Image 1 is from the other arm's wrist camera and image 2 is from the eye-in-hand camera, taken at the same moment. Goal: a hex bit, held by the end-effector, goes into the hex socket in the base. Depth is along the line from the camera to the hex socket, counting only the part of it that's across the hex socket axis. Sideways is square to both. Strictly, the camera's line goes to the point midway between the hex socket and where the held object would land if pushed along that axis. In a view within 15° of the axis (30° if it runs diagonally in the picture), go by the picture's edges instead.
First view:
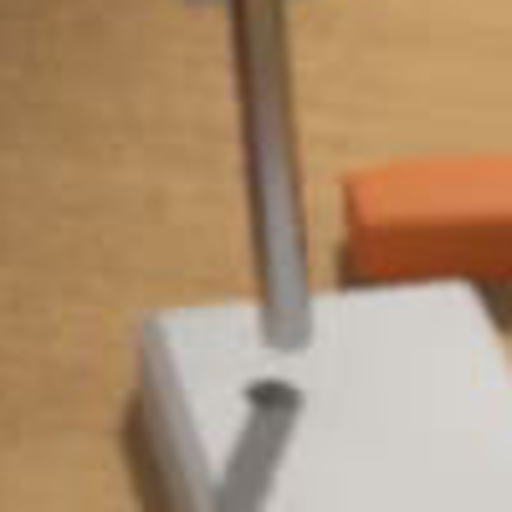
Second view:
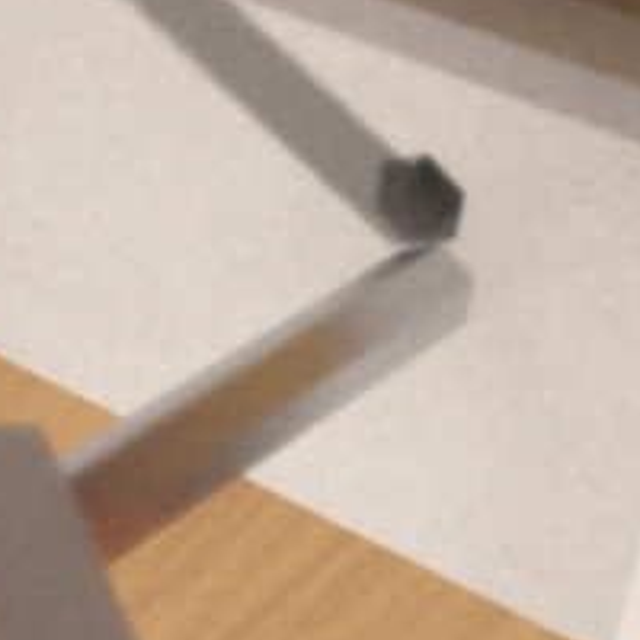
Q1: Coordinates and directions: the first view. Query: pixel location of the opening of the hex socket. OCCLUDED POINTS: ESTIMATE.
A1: (270, 393)

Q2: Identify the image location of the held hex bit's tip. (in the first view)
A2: (288, 342)

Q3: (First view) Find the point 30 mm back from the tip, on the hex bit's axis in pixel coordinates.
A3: (262, 67)

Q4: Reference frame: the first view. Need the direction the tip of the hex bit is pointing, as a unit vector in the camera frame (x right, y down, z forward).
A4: [0.08, 0.90, 0.43]

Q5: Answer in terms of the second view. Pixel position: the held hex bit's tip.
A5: (435, 285)

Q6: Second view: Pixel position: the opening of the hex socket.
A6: (418, 200)

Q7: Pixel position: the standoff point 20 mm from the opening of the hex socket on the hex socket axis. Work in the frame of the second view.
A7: (218, 347)

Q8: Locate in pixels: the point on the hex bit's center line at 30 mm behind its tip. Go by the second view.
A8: (121, 486)

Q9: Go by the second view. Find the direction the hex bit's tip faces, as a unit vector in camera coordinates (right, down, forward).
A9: [0.68, -0.33, 0.66]

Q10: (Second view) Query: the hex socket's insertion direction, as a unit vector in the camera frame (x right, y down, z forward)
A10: [0.68, -0.41, 0.61]

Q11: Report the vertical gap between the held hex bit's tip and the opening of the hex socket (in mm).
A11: 3.4 mm

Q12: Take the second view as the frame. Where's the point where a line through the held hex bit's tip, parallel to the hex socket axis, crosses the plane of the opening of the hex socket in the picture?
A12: (466, 260)

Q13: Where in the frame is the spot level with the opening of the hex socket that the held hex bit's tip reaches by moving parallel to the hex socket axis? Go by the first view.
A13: (287, 372)

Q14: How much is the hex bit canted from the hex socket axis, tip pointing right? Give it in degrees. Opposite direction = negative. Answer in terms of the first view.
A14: 5.3

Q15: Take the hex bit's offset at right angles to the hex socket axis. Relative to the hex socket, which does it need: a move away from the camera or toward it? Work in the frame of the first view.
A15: toward

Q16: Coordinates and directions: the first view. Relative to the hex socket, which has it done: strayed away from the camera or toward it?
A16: away

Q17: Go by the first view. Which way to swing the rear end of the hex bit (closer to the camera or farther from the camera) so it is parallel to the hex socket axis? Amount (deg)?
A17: farther, 1.3°

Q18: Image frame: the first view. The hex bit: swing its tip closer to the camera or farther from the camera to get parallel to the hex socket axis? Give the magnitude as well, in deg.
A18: closer, 1.3°

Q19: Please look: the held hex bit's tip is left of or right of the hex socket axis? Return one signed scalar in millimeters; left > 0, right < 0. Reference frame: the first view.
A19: -1.7

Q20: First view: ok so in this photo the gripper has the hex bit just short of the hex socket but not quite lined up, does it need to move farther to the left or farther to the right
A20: farther to the left

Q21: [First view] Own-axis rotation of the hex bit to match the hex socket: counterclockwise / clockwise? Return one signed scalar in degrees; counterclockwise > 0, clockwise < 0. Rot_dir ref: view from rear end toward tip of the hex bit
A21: -1.2

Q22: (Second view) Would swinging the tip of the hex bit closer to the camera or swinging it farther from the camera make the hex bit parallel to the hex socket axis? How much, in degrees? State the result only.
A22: closer, 4.4°

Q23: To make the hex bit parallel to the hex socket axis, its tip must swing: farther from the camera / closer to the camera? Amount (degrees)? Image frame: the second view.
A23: closer, 4.4°
